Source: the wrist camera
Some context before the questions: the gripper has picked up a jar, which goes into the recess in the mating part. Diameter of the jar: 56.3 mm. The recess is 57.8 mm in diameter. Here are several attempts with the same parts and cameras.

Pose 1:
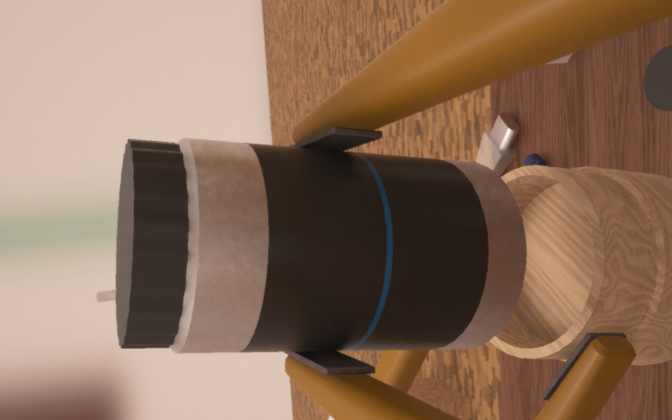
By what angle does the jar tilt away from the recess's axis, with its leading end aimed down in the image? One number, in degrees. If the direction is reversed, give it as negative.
-2

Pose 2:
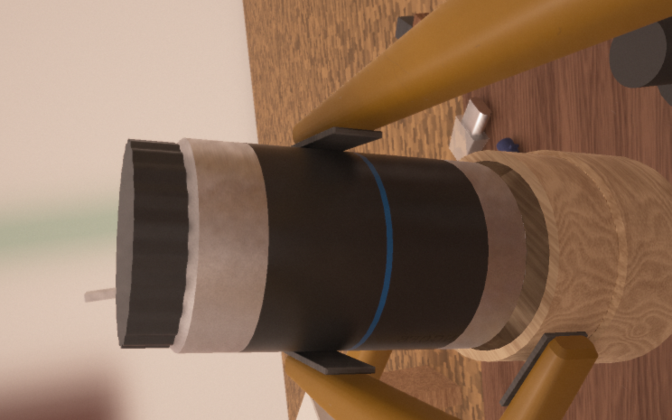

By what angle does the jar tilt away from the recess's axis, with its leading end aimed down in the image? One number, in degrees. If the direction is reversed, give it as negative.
0

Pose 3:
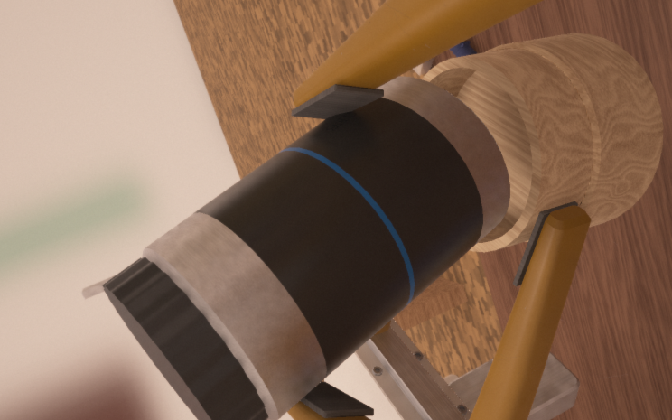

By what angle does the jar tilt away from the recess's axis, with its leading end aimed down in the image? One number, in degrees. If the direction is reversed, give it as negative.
-22

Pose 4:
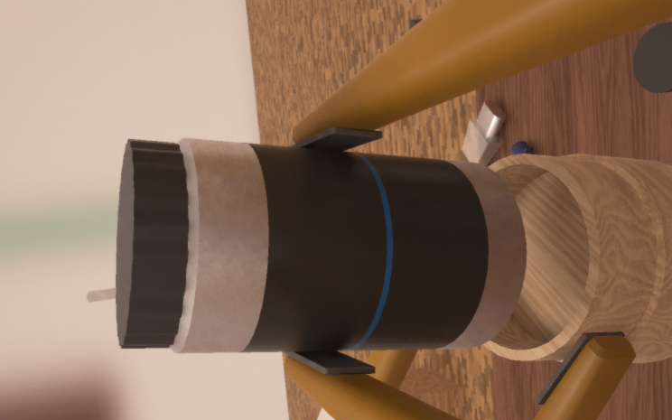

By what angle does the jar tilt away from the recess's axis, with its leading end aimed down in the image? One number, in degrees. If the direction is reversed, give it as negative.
0

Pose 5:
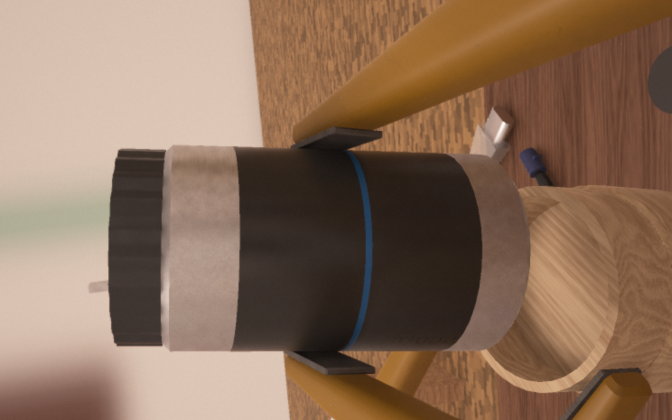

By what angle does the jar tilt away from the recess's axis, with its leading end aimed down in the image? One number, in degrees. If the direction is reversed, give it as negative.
-1

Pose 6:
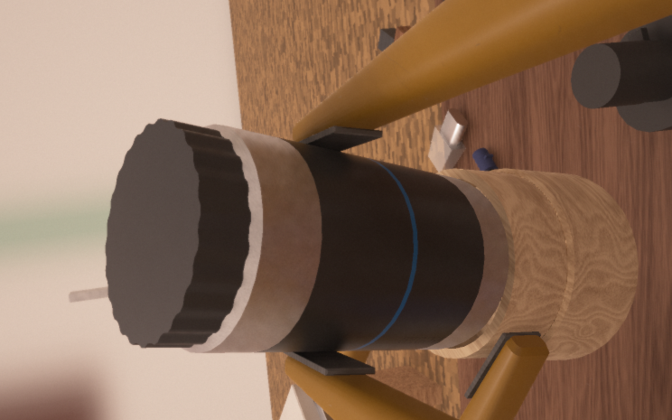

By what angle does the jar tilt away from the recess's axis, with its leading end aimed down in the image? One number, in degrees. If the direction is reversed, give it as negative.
+3

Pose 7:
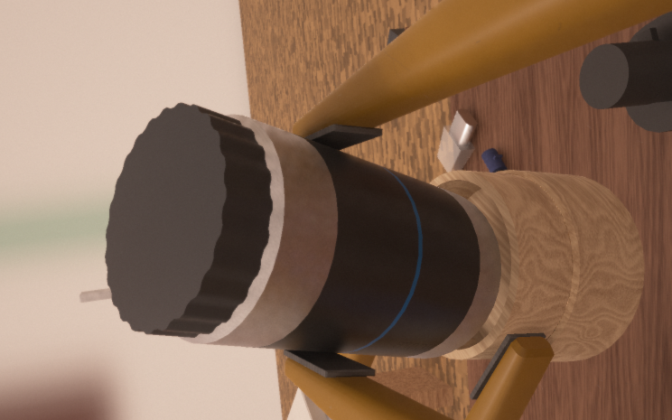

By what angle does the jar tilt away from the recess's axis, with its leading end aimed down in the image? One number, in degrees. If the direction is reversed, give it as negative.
+7
